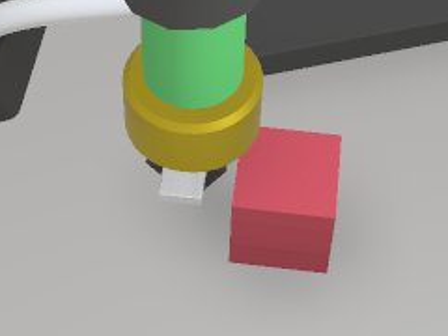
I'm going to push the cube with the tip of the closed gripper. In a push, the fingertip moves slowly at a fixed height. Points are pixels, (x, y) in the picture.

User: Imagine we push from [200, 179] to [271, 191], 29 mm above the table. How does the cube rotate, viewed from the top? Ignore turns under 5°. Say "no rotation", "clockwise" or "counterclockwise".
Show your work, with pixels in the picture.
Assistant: In the picture, it goes mostly right.
The center of mass is at [284, 199]. Projected to the push's height, it's at [285, 193].
The push's line passes through the center of mass.
Pushing right, through the center of mass, slides it with almost no turn.
Answer: no rotation
